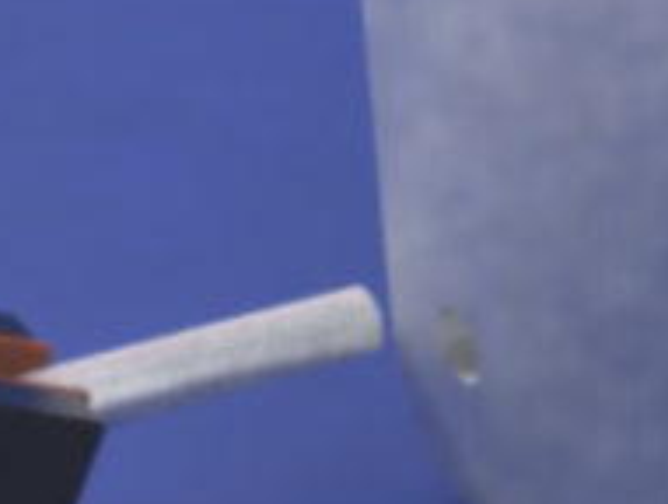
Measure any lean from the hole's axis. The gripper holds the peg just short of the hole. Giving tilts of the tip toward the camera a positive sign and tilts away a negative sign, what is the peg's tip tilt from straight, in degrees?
-3.8°
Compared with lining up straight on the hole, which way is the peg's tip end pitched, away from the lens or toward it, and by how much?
Away from the lens, 3.8°
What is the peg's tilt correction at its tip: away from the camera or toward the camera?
The tip needs 3.8° toward the camera.
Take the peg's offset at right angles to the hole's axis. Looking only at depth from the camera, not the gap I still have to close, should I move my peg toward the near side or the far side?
Toward the near side.
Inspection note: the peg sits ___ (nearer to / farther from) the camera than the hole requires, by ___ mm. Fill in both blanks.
Farther from, 15.5 mm
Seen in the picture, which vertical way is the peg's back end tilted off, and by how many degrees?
Up, 5.3°
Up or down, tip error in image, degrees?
Down 5.3°
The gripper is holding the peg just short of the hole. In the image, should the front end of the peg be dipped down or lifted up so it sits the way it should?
up
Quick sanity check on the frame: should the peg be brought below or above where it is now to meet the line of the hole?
Below
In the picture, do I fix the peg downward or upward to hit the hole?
Fix it downward in the picture.
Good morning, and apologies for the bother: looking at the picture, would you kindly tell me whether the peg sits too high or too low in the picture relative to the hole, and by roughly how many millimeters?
Too high, by 4.7 mm
